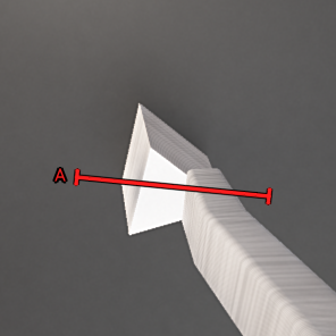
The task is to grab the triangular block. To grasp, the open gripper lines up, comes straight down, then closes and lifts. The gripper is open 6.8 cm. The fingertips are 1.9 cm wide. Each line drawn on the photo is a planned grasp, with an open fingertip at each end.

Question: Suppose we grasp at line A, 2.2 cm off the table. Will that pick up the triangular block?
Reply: Yes
